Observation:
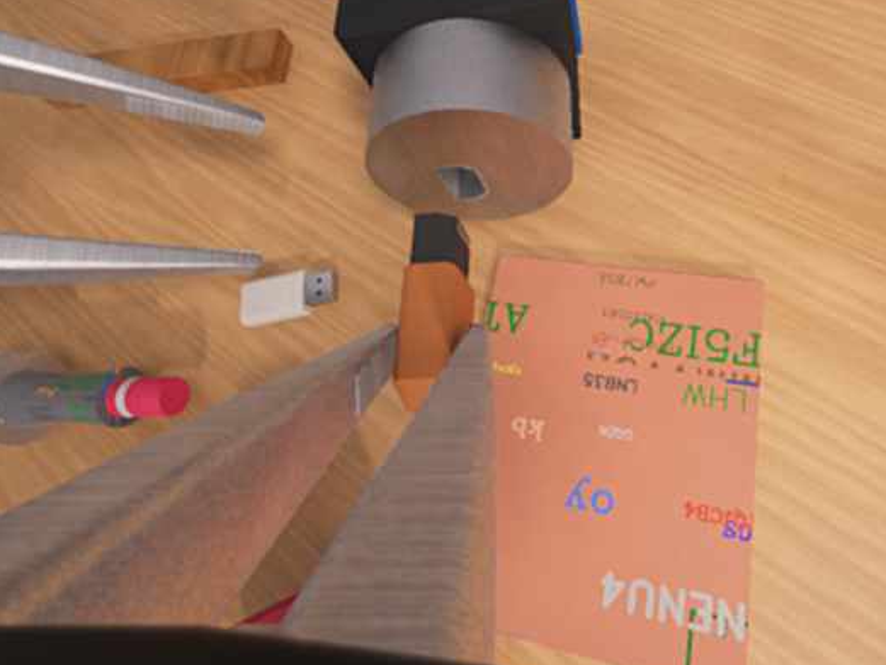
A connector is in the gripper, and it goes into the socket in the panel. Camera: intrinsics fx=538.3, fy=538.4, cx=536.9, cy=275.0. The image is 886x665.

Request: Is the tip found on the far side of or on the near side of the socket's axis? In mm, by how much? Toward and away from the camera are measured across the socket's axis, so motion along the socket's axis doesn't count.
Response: 20 mm to the near side

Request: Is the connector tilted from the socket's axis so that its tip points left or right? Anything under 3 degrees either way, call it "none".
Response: none

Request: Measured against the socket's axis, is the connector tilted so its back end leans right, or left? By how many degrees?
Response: 1.1 degrees left

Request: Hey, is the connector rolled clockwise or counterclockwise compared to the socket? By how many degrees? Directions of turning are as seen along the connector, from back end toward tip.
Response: 2.1 degrees clockwise

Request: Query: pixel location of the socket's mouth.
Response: (464, 183)

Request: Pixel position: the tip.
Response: (445, 229)

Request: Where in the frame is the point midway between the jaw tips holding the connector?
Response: (439, 338)

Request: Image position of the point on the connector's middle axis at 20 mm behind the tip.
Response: (440, 295)

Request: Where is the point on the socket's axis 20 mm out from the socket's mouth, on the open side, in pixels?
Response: (462, 237)

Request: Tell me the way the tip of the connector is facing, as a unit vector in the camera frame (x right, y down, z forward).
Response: [0.00, -0.92, 0.40]

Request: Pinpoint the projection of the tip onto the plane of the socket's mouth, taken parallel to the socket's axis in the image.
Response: (449, 147)

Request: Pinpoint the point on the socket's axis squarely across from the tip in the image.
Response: (461, 257)

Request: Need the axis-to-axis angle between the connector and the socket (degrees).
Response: 2.5
